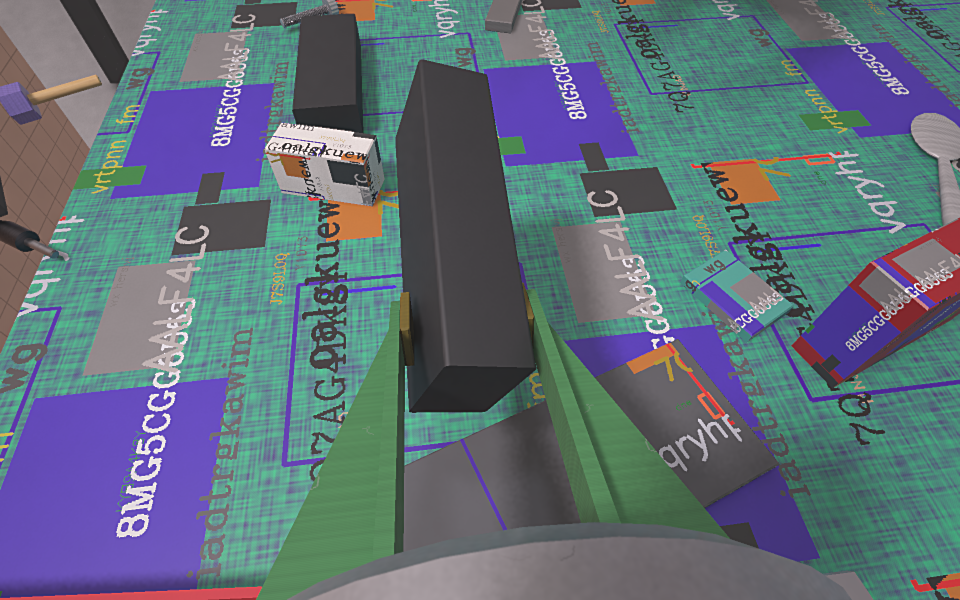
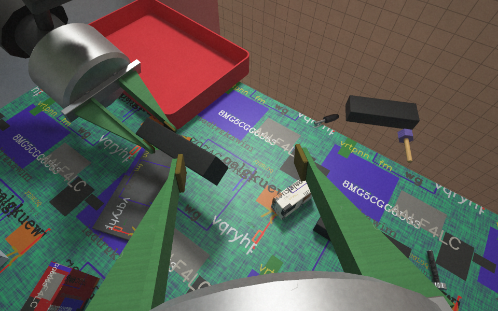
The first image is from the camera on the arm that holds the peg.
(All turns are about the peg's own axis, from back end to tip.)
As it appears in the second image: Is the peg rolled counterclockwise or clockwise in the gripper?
Counterclockwise
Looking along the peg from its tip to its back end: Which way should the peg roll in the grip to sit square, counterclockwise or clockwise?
Clockwise
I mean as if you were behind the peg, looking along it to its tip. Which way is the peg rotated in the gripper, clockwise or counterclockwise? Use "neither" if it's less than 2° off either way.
Clockwise
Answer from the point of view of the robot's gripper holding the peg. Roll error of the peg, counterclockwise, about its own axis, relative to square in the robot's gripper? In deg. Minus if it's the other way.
-19
